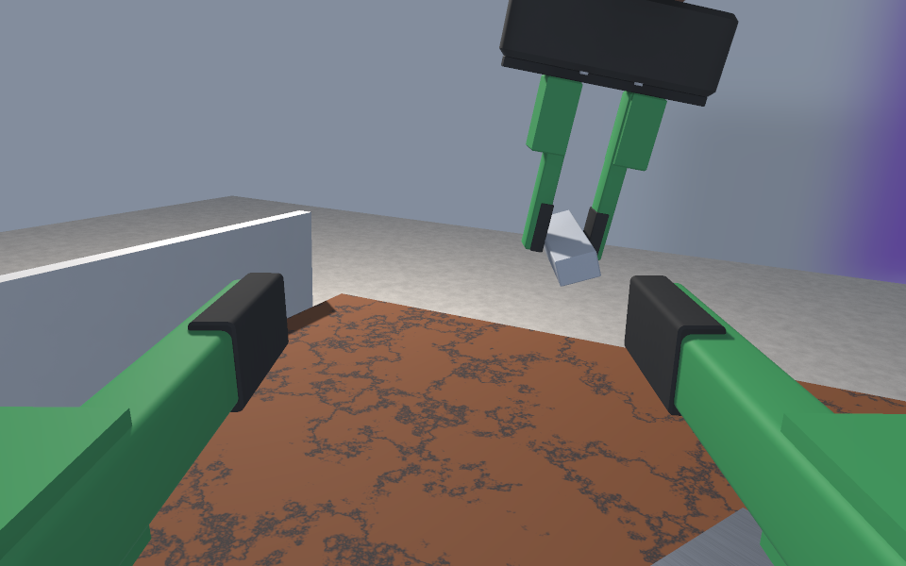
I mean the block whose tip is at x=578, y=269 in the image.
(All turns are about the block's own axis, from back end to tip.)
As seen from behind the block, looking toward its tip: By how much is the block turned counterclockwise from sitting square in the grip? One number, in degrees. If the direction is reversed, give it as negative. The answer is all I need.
-27

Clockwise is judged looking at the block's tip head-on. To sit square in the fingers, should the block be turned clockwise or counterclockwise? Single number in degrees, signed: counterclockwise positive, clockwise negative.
-27

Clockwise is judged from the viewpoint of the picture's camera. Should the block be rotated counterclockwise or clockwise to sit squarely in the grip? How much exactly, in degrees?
Clockwise, 27 degrees

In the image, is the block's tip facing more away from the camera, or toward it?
Toward

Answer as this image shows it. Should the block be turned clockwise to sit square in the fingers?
Yes
